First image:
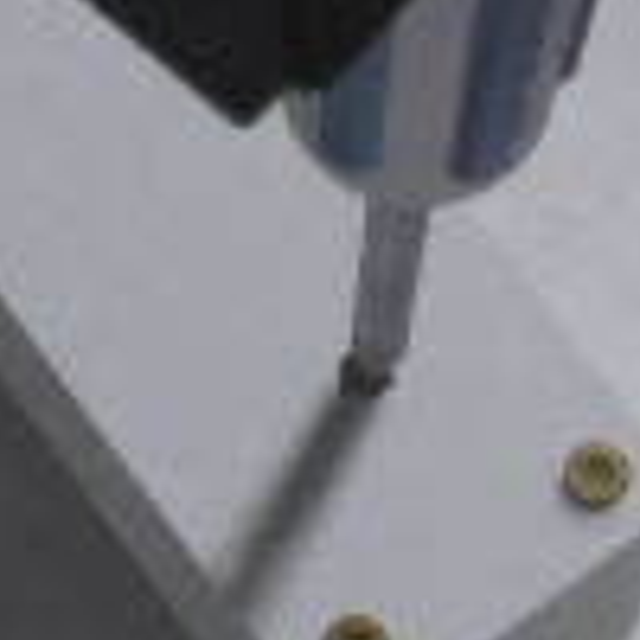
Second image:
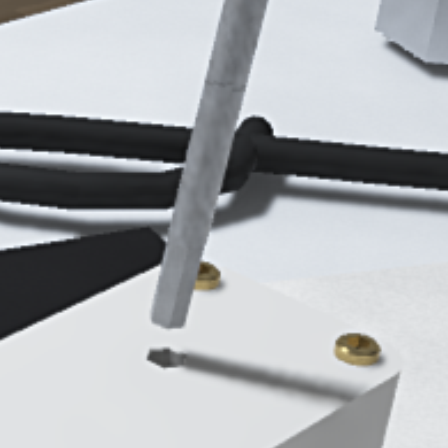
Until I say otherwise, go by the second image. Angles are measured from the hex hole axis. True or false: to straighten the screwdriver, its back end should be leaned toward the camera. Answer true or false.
true
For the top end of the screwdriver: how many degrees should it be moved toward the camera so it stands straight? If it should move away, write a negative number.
+4°
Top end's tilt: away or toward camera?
away
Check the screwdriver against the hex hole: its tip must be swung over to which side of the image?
Right
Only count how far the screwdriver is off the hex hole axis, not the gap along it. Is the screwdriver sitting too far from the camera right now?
Yes
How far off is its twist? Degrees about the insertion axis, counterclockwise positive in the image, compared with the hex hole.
+12
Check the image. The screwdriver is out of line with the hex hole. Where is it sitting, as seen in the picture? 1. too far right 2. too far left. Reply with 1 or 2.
2
